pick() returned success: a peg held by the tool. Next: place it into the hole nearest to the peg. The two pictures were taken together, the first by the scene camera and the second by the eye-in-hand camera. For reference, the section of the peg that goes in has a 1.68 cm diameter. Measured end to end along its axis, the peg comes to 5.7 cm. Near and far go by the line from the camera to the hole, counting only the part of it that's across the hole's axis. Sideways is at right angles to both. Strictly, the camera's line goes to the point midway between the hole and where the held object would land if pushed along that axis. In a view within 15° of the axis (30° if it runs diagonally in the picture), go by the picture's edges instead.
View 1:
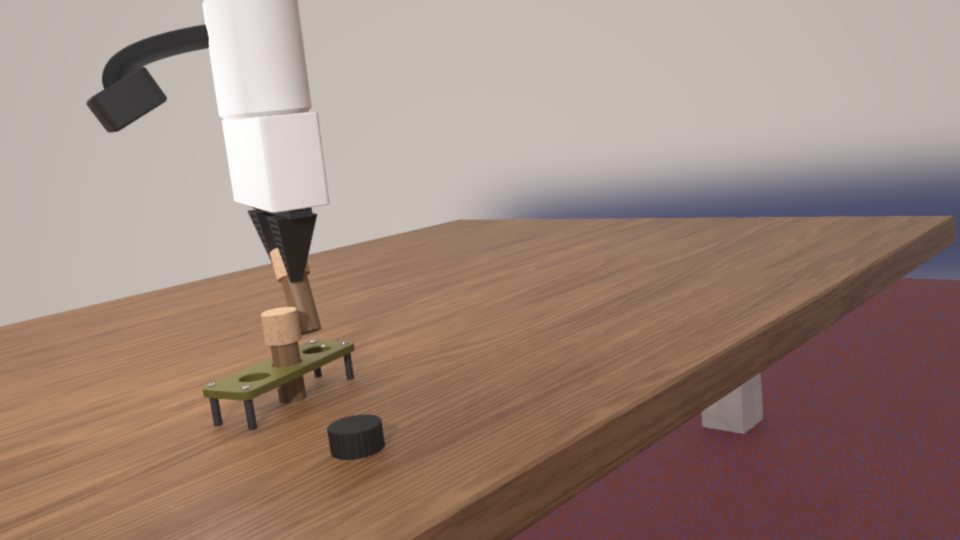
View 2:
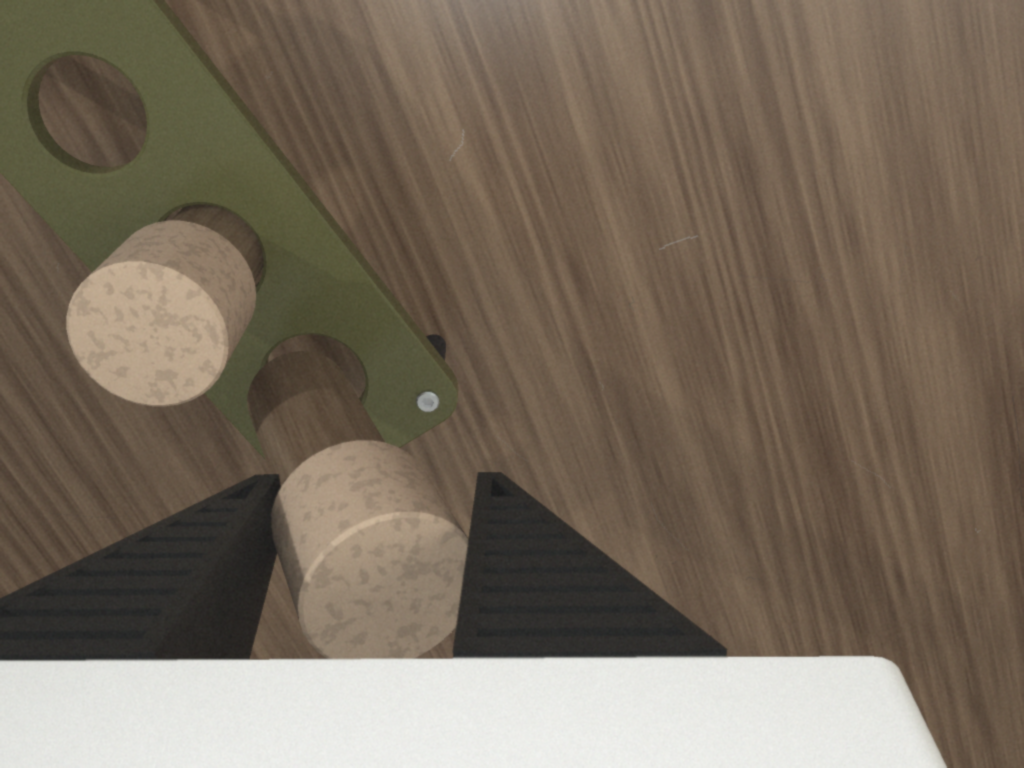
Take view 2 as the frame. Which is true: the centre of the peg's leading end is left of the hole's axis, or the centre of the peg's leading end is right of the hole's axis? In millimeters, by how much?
1.5 mm left

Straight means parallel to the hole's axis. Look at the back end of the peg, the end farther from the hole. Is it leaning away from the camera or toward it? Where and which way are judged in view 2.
Toward it

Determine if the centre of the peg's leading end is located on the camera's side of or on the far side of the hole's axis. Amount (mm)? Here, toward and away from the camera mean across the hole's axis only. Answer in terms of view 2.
3.0 mm to the camera's side

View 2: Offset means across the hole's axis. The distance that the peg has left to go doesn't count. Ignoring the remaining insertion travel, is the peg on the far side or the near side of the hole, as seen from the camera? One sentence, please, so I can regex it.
It is on the near side.

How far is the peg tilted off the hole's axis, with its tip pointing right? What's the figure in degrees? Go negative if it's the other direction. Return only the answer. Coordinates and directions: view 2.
-19
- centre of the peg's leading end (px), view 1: (308, 332)
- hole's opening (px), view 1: (316, 349)
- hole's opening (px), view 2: (313, 382)
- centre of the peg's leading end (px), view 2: (298, 397)
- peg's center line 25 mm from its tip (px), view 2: (332, 468)
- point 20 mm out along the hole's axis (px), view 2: (294, 438)
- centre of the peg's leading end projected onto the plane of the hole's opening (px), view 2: (310, 365)
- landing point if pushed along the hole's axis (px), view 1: (311, 350)

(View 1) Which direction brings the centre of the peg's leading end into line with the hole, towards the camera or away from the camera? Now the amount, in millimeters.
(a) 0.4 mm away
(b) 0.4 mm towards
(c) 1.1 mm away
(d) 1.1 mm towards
c

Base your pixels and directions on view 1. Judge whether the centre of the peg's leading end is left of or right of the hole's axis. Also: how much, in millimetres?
3.2 mm left

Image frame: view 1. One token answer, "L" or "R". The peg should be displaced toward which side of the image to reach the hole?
R
